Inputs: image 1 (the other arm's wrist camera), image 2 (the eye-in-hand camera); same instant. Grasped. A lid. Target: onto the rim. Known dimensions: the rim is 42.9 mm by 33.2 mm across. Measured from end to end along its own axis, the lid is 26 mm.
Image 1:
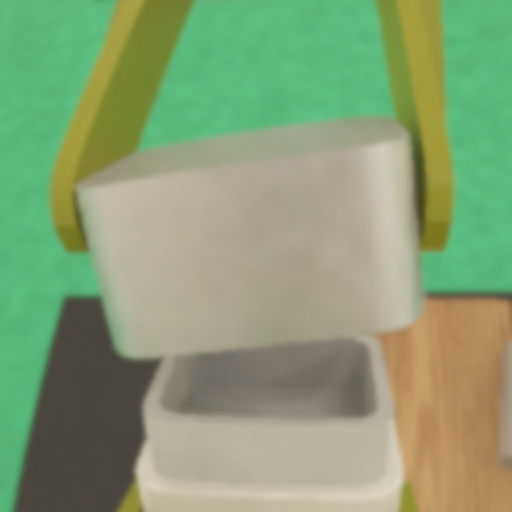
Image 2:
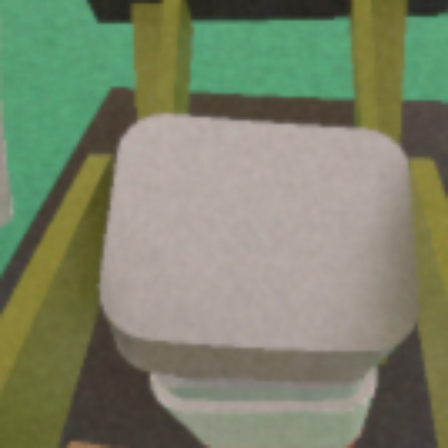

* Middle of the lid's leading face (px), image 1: (271, 296)
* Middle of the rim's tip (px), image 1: (271, 372)
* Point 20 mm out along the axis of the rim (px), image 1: (270, 271)
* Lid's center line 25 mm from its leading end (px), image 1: (247, 152)
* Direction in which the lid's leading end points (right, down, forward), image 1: [0.14, 0.91, 0.39]
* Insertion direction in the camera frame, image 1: [-0.02, 0.91, 0.42]
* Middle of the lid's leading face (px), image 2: (251, 279)
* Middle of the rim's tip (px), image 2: (258, 312)
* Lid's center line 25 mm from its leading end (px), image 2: (263, 231)
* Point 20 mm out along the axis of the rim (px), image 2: (251, 280)
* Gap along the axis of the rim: 16.0 mm
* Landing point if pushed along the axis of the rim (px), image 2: (257, 305)
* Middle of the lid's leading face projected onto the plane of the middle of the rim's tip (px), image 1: (272, 377)

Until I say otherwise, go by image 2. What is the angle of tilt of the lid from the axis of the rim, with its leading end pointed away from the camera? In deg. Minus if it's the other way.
3.5

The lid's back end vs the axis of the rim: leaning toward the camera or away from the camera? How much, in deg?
Toward, 3.5°

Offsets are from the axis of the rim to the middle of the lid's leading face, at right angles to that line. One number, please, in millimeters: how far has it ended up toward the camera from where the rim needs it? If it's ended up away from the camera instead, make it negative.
-1.6 mm

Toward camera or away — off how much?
1.6 mm away from the camera.

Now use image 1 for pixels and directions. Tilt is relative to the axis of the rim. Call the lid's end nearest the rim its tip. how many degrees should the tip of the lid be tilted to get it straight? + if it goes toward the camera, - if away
-2.2°
